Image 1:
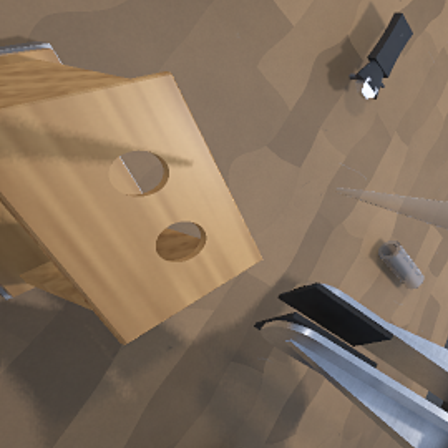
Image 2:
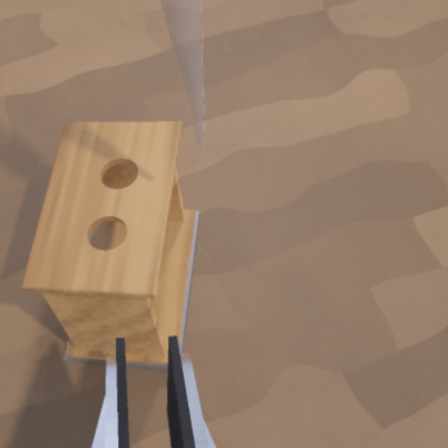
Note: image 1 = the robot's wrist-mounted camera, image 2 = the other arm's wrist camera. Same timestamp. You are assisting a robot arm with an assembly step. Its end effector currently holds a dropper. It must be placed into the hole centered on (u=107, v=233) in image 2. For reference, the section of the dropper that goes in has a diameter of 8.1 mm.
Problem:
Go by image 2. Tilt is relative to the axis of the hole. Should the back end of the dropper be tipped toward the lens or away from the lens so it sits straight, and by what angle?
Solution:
Toward the lens, 2.5°
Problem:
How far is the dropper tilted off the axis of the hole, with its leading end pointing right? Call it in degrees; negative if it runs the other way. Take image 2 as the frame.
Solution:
+0.3
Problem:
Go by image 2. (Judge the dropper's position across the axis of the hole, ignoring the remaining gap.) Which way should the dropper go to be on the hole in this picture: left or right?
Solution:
left
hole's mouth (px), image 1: (182, 241)
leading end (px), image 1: (338, 190)
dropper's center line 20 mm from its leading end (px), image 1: (395, 203)
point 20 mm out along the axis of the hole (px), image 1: (240, 260)
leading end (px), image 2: (201, 145)
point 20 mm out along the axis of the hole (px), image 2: (89, 186)
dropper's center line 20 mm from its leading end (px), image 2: (192, 76)
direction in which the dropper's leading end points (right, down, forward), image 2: [0.17, 0.54, 0.82]
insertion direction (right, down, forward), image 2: [0.16, 0.50, 0.85]
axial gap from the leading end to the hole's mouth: 26.1 mm
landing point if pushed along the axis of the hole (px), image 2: (210, 212)
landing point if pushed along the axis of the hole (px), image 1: (267, 172)
